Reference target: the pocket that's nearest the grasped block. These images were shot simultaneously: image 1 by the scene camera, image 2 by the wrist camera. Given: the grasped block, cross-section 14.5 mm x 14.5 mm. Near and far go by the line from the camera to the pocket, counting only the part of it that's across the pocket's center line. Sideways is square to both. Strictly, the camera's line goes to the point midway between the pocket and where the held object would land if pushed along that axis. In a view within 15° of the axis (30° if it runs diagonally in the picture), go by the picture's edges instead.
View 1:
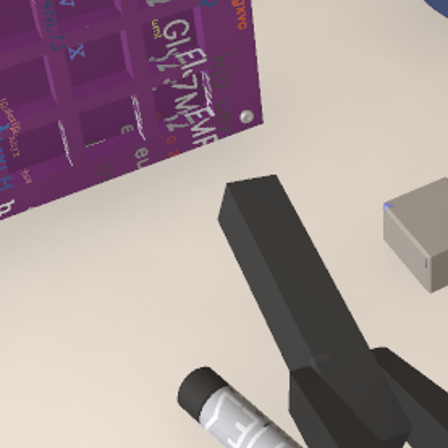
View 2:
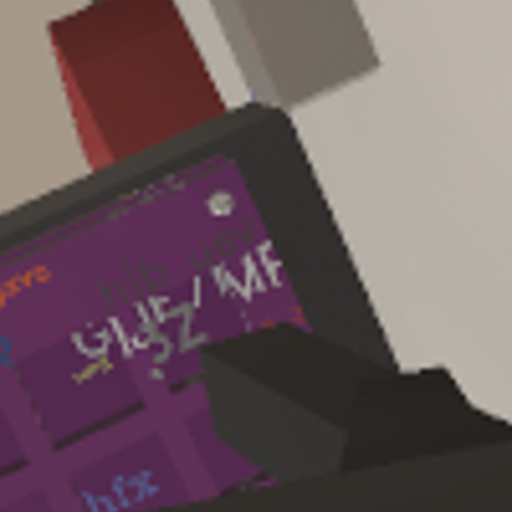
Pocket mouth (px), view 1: (183, 102)
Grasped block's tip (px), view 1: (245, 195)
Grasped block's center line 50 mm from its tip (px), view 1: (322, 346)
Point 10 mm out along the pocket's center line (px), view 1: (197, 120)
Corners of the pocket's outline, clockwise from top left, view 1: (152, 88), (208, 69), (214, 115), (159, 135)
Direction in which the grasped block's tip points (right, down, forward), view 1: [-0.41, -0.64, 0.65]
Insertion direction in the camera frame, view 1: [-0.46, -0.49, 0.74]
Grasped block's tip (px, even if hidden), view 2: (249, 378)
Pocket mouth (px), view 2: (196, 330)
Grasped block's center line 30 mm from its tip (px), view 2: (325, 421)
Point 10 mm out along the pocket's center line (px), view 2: (204, 341)
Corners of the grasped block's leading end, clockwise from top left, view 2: (200, 349), (280, 325), (296, 406), (217, 431)
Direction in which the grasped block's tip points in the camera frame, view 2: [-0.44, -0.10, 0.89]
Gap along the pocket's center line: 43.4 mm
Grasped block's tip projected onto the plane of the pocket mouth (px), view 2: (209, 324)
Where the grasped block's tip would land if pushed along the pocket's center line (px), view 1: (184, 109)
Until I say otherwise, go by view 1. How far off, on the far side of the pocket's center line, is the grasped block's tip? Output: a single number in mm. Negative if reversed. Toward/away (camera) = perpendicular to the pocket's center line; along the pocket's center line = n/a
+2.3
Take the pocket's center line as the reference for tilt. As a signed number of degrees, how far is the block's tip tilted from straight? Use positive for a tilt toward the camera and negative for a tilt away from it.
+8.0°
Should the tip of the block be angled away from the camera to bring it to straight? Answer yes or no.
yes
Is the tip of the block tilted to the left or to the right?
The tip is tilted to the right.
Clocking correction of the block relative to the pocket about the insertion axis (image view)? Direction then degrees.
CCW 12.4 deg
